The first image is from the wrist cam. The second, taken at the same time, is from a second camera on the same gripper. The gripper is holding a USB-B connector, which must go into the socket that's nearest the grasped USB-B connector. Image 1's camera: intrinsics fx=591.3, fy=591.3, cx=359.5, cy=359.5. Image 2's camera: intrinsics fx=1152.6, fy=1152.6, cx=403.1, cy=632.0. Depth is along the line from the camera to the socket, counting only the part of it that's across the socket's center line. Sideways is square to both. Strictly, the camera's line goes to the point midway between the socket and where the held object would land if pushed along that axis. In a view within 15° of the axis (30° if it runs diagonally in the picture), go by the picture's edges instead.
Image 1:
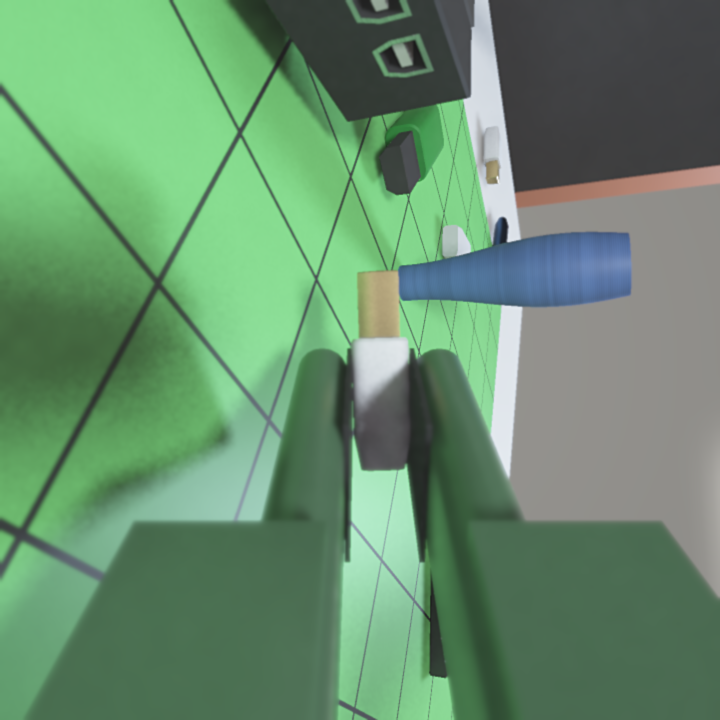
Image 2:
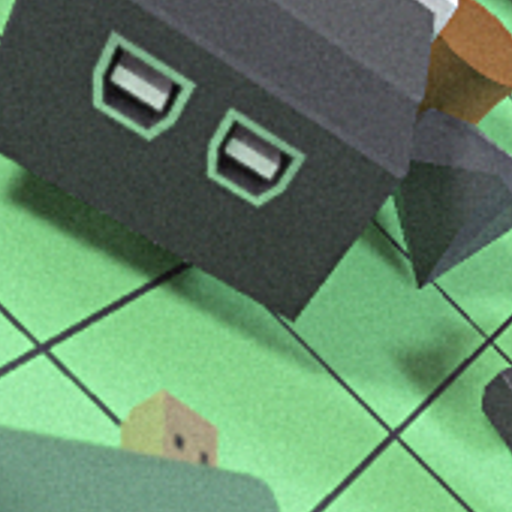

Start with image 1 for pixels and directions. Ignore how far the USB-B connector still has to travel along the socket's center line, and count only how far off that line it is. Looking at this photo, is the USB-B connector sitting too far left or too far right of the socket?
It's sitting too far left.

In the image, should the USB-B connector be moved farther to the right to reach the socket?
Yes

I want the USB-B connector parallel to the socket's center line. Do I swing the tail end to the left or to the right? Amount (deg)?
3.8 degrees left

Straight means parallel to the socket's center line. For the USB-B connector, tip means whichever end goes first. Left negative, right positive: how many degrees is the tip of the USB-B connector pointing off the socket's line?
-3.8°

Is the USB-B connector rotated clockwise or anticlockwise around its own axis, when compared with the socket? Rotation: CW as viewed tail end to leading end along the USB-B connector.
clockwise

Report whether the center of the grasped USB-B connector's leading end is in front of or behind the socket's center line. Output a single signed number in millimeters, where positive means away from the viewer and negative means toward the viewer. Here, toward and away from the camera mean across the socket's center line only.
1.2

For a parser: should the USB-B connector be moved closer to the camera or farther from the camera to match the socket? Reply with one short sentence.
It should be moved closer to the camera.

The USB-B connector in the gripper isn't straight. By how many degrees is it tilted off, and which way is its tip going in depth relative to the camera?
12.4°, tip toward the camera
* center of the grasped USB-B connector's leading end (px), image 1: x=376, y=273
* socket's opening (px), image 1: x=402, y=58
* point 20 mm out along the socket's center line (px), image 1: x=399, y=151
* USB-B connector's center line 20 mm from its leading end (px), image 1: x=379, y=382
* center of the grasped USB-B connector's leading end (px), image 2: x=165, y=421
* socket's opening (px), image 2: x=250, y=162
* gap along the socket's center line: 44.0 mm
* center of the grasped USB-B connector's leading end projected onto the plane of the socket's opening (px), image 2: x=237, y=182
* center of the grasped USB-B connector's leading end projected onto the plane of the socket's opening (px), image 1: x=385, y=62

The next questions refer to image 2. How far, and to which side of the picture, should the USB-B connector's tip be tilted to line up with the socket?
12.5° to the right

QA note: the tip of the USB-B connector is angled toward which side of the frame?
Left
